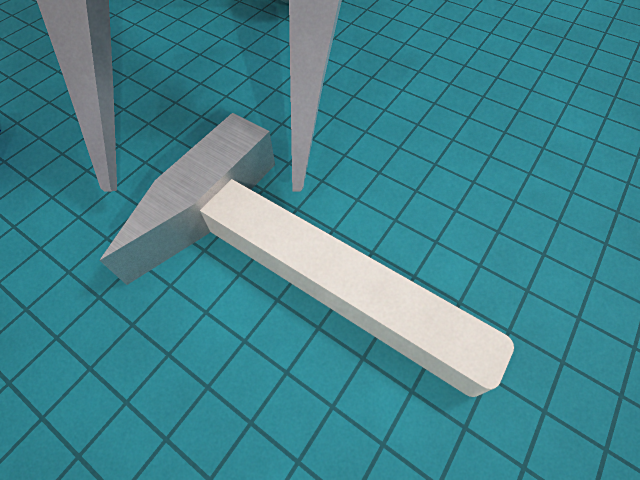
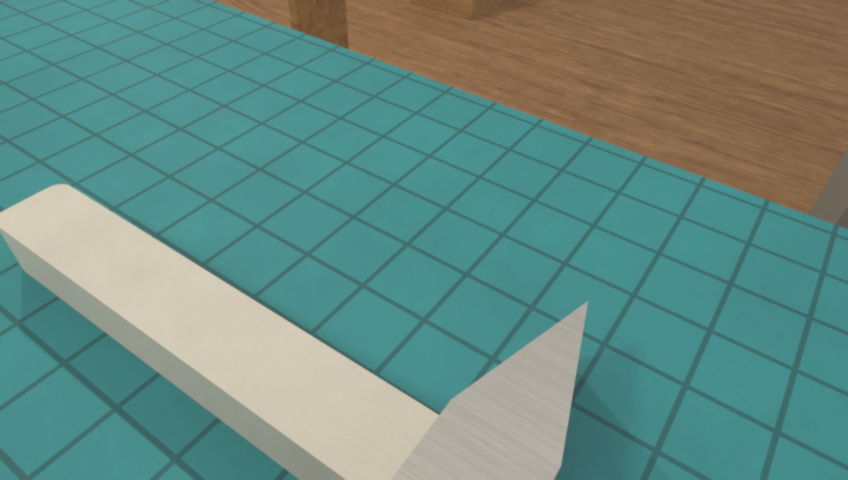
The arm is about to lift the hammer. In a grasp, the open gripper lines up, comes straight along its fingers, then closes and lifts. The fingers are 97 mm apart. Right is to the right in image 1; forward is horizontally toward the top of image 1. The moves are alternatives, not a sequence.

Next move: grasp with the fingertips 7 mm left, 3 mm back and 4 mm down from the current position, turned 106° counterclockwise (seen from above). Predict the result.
It's held firmly, and lifts cleanly.

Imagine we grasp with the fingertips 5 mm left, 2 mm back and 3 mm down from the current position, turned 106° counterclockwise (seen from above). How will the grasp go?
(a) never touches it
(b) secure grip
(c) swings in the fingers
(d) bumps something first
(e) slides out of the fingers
b

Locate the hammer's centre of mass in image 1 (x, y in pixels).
(215, 193)

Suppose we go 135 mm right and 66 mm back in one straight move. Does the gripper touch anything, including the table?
Yes

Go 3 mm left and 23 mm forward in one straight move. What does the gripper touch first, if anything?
Nothing
